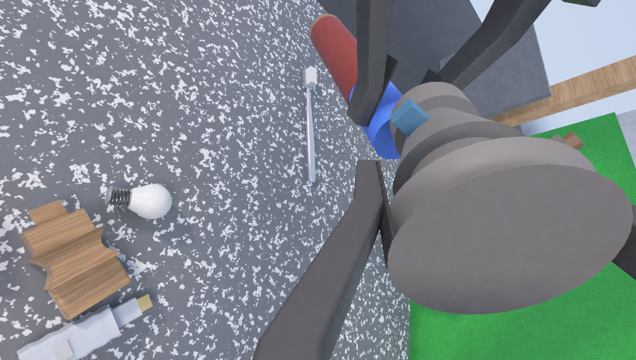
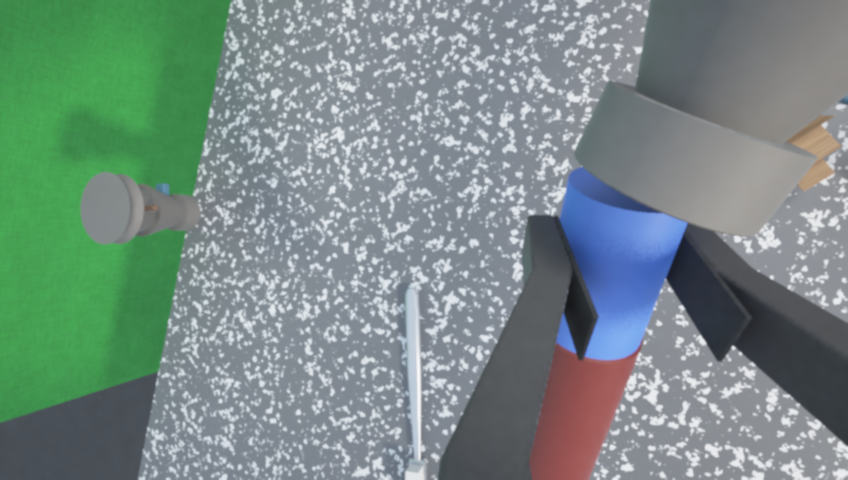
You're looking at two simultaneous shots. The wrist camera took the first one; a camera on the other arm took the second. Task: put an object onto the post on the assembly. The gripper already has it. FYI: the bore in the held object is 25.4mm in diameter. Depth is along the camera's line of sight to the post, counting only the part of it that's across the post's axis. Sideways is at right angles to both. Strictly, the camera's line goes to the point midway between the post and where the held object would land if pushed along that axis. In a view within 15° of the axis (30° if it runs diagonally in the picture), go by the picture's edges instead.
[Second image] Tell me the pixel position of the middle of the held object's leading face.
x=659, y=186
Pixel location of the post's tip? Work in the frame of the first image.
x=400, y=137
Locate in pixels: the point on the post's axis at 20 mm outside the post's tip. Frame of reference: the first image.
x=421, y=167
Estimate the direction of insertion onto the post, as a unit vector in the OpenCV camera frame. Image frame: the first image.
[-0.22, -0.66, 0.72]
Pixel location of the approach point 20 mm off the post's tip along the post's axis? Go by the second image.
x=660, y=80
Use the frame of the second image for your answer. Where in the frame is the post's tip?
x=629, y=185
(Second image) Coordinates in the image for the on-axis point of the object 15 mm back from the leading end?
x=715, y=96
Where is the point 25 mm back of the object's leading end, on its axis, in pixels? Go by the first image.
x=447, y=154
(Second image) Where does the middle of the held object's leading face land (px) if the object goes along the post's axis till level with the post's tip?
x=649, y=218
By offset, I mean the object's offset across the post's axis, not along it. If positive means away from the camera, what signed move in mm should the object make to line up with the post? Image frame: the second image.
+13 mm
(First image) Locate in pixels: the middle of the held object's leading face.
x=428, y=118
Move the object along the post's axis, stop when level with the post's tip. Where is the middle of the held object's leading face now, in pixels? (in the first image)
x=421, y=111
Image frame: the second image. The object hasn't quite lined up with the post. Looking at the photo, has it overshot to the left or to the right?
It has overshot to the right.
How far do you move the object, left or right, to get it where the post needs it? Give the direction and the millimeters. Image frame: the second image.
5 mm left
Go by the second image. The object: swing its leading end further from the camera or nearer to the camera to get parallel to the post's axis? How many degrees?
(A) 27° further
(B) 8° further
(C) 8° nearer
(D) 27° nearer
B
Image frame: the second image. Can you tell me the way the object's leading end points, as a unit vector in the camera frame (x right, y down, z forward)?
[-0.28, 0.83, 0.49]
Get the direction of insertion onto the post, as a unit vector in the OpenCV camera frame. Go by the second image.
[-0.02, 0.86, 0.52]
